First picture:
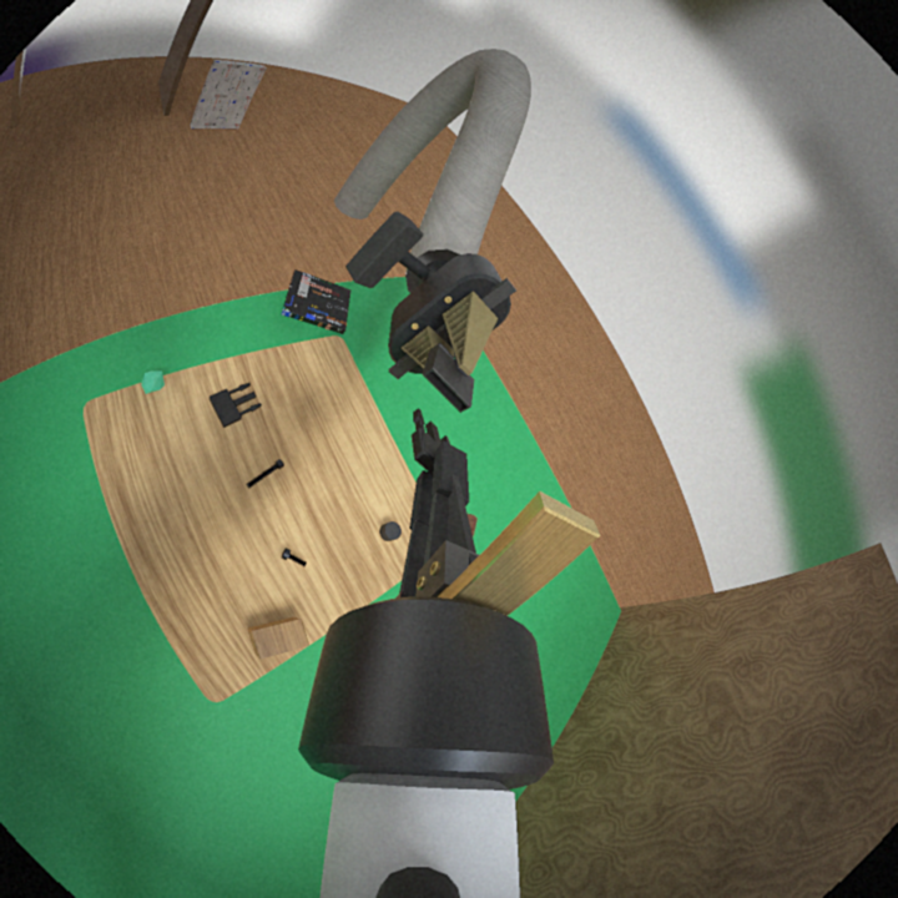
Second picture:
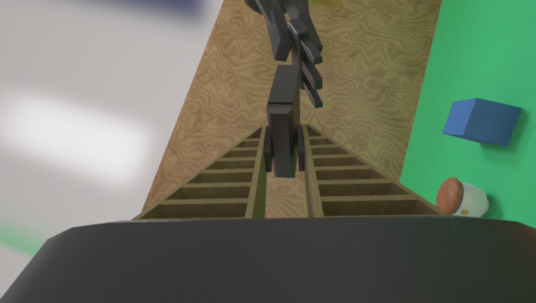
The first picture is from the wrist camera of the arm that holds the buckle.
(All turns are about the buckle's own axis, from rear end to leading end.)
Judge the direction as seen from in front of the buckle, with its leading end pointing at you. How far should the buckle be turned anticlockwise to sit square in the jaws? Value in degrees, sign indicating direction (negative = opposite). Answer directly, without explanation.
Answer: -21
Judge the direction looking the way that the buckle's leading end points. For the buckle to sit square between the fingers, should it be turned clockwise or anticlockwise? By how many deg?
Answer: 21 degrees anticlockwise
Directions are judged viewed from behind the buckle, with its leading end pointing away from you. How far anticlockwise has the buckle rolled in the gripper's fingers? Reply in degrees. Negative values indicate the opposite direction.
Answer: -21
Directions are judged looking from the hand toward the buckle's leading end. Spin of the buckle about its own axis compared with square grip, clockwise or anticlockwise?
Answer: clockwise
